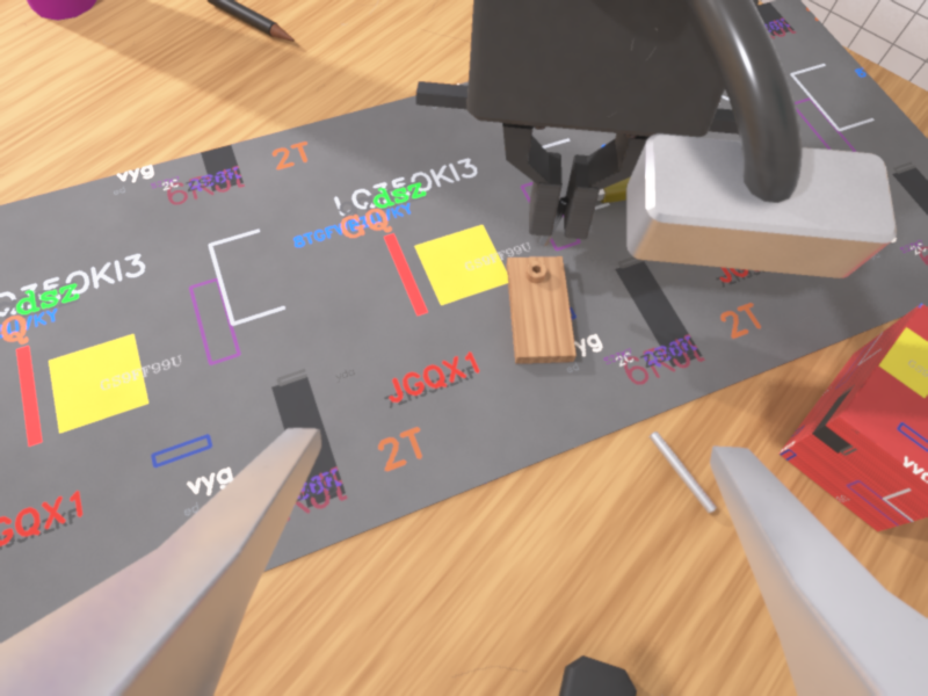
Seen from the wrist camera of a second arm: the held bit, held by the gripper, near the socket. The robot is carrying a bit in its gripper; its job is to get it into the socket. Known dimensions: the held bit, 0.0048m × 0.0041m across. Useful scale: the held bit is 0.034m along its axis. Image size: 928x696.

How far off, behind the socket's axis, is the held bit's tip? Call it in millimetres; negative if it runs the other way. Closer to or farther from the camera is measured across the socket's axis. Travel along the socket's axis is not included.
+2.8

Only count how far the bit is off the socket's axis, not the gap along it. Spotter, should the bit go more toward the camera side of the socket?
Yes

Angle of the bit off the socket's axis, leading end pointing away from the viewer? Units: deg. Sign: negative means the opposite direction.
-2

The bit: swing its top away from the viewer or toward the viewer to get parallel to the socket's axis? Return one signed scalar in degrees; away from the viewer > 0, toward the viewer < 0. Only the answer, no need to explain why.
-2

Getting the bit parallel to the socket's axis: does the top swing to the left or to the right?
Left

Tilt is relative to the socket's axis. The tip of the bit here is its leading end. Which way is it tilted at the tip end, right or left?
left

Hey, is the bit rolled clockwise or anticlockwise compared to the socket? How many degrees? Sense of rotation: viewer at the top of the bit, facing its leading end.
Hard to tell from this view: probably between 18° clockwise and 17° anticlockwise. A closer look or another angle would help.

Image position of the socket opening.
(536, 269)

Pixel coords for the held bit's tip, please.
(543, 243)

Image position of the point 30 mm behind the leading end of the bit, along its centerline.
(562, 205)

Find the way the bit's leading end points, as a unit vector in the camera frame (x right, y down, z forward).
[-0.19, 0.43, 0.88]

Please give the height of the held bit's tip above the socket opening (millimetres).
19.4 mm

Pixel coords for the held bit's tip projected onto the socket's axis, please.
(542, 247)

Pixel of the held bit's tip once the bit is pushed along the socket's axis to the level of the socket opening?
(538, 264)

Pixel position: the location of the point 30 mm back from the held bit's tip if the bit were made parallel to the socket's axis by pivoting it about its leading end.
(553, 204)
